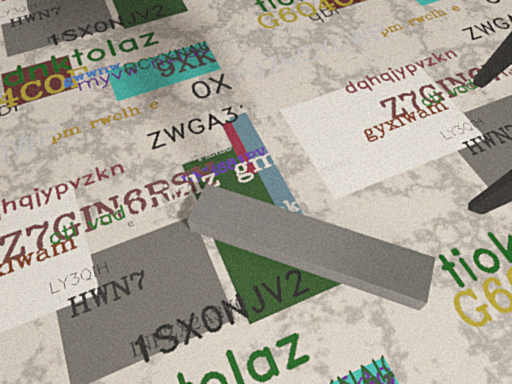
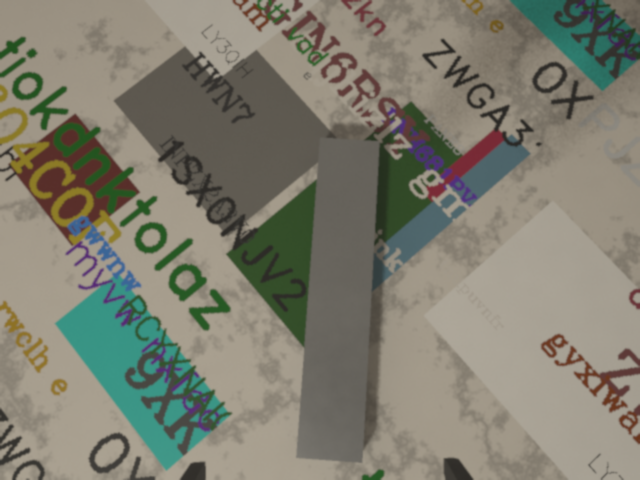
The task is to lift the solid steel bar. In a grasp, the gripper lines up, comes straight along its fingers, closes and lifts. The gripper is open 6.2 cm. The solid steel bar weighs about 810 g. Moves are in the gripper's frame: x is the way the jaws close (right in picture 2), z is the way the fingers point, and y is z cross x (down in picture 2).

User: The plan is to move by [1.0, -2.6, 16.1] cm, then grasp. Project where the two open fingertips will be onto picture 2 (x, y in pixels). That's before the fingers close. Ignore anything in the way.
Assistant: [283, 278] and [395, 276]

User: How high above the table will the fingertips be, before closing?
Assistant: 1.1 cm

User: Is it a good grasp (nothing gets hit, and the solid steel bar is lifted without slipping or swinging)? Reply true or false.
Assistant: true
